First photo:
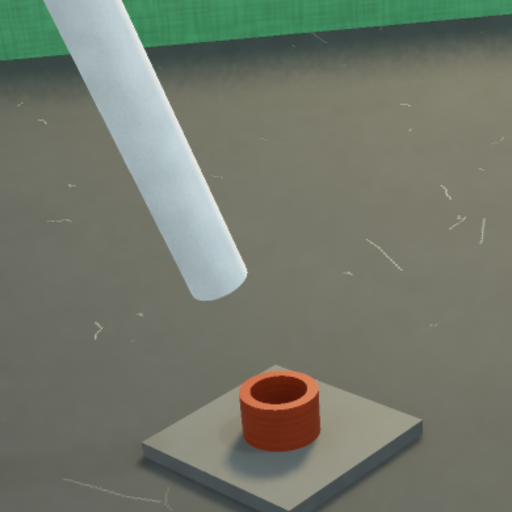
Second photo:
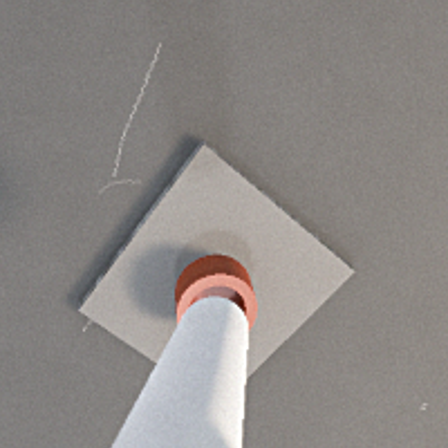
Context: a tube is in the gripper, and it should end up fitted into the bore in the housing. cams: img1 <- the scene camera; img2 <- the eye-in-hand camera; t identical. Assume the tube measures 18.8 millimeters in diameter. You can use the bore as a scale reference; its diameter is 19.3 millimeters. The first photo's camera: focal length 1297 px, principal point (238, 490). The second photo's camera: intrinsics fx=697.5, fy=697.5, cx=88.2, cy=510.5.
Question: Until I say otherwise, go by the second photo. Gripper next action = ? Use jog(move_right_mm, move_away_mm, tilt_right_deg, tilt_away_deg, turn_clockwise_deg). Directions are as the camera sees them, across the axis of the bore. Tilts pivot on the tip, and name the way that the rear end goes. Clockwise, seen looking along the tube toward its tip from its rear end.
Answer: jog(2.1, 16.3, 5, 18, 0)
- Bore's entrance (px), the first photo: (278, 389)
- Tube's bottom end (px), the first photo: (219, 281)
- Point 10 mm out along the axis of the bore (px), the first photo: (276, 363)
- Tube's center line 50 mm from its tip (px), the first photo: (152, 144)
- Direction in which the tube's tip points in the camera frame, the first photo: [0.38, 0.70, 0.61]
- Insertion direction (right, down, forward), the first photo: [0.08, 0.83, 0.55]
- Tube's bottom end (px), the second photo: (212, 332)
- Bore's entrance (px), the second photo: (216, 313)
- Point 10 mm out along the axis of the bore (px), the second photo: (219, 327)
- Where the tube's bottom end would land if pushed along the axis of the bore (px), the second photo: (202, 268)
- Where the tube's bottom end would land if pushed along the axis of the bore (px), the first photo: (230, 399)

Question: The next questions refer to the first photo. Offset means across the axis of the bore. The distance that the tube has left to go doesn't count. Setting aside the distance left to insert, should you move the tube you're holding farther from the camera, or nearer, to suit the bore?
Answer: Farther

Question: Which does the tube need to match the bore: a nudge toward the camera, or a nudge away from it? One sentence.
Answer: It needs a nudge away from the camera.
